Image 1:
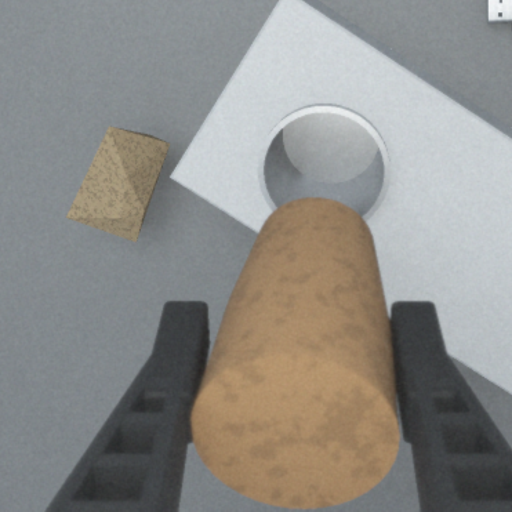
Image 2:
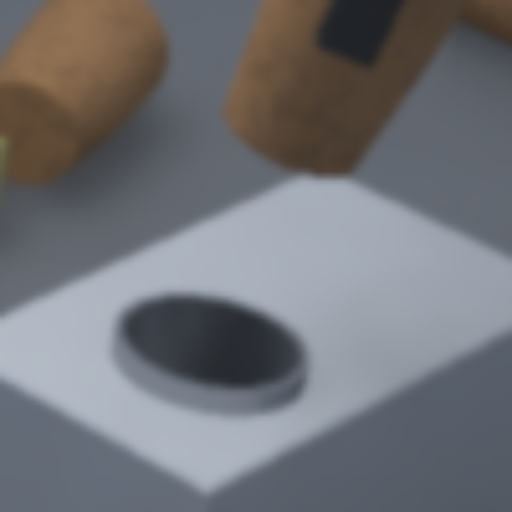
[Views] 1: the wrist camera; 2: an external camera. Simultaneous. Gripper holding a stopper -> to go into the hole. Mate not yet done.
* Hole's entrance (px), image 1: (323, 172)
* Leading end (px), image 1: (315, 248)
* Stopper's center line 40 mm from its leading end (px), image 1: (297, 408)
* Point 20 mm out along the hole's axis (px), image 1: (319, 194)
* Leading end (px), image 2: (289, 136)
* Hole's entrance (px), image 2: (211, 341)
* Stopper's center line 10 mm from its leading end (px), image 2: (317, 82)
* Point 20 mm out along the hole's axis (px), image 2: (232, 227)
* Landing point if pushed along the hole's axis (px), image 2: (250, 348)
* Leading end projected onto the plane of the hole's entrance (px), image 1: (324, 197)
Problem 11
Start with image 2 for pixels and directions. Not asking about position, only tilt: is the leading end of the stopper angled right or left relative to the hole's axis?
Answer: Left
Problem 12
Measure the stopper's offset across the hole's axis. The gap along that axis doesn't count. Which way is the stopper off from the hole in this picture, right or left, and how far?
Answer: Right, 5.7 mm
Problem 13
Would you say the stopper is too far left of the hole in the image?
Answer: No
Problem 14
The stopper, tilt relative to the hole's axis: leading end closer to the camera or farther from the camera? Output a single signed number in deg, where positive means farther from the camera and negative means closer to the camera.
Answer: 0
